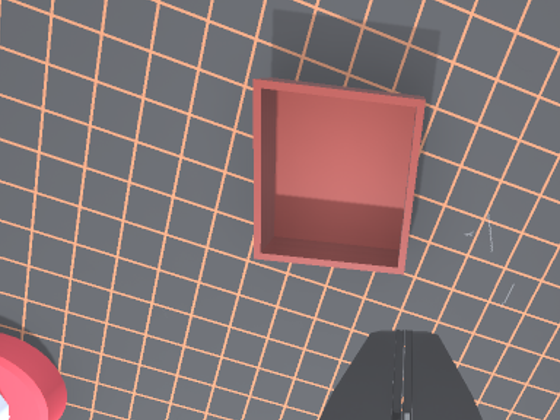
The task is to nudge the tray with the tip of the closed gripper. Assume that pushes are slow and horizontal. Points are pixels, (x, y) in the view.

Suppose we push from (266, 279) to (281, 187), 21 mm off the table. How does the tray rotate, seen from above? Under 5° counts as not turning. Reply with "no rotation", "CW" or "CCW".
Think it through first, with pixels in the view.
In the view, it goes mostly up.
The center of mass is at (339, 175). Projected to the push's height, it's at (336, 180).
The push's line passes left of the center of mass.
Pushing up, left of the center of mass, turns it clockwise.
Answer: CW
